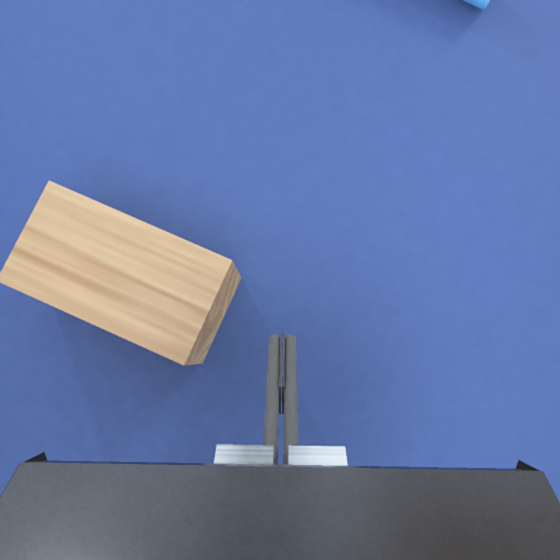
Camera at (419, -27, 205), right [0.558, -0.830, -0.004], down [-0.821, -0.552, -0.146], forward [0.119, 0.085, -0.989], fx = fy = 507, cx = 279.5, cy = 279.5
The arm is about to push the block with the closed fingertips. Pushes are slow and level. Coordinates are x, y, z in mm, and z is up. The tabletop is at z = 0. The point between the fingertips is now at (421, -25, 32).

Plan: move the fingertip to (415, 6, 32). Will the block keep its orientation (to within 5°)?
Yes

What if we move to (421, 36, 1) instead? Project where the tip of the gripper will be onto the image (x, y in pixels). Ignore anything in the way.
(158, 263)

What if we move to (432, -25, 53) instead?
(303, 313)

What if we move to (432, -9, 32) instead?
(261, 293)

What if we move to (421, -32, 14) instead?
(298, 357)

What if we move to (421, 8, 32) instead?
(202, 292)
